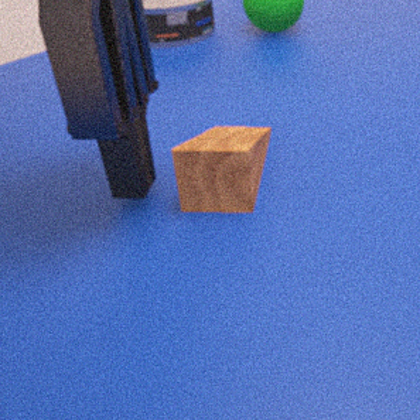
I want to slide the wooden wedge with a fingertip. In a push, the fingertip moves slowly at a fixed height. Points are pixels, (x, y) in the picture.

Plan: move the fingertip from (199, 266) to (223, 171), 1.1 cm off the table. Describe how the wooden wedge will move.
It slides along with almost no turn.
